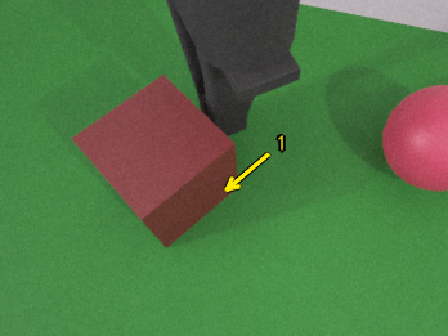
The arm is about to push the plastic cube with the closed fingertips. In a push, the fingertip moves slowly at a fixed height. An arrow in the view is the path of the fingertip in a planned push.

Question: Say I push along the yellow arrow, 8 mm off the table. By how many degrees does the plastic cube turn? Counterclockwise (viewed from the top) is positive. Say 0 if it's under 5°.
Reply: -19
